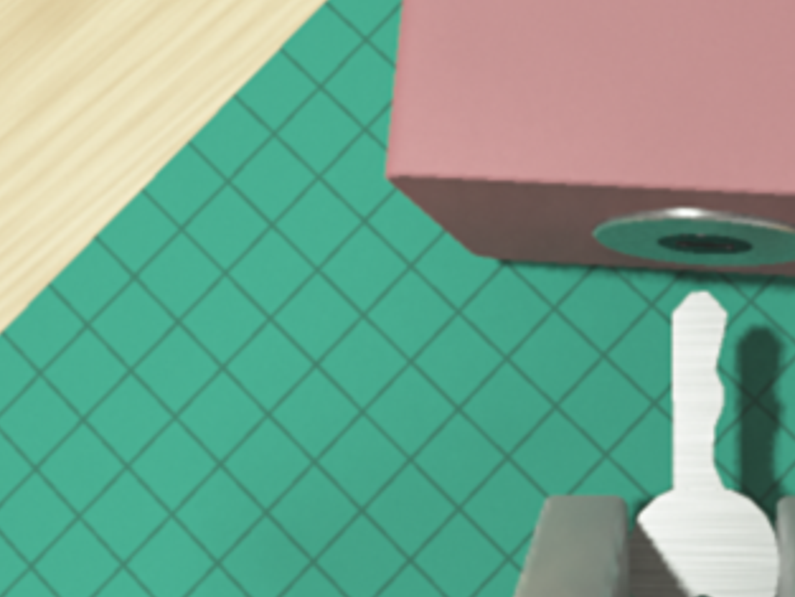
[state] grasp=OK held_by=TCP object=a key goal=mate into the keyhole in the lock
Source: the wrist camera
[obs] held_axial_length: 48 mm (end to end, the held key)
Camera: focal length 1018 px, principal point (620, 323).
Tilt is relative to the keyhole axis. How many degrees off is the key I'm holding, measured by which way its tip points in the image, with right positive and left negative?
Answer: -4°
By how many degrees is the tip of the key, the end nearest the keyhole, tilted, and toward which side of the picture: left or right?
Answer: 4° to the left
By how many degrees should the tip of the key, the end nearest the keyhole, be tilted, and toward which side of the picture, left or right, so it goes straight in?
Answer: 4° to the right
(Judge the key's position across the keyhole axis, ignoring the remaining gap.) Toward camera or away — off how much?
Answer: 3.5 mm away from the camera.
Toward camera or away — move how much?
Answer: 3.5 mm toward the camera.
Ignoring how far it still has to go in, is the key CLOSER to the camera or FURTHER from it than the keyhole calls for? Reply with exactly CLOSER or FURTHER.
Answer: FURTHER
